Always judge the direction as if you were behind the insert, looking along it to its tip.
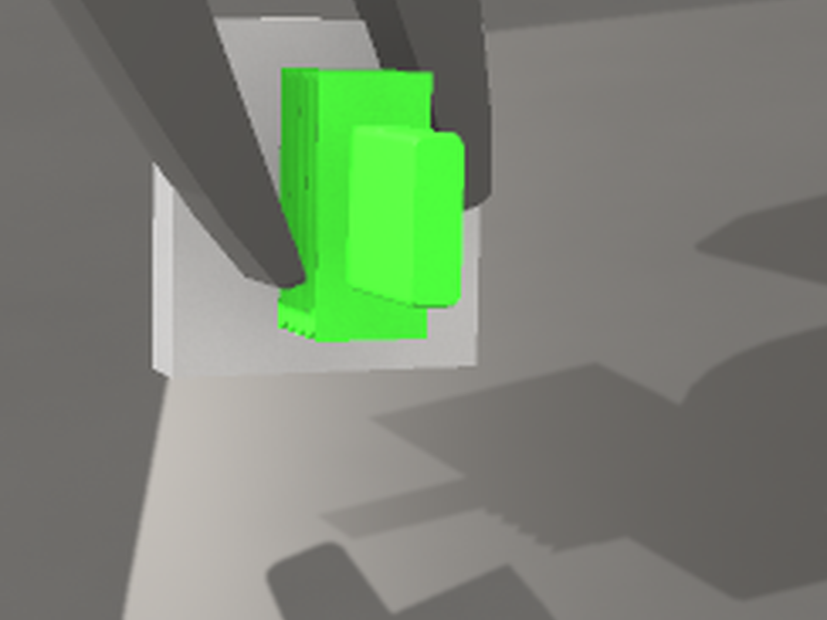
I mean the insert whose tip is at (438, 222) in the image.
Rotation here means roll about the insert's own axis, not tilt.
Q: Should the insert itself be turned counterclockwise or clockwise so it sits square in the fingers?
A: clockwise
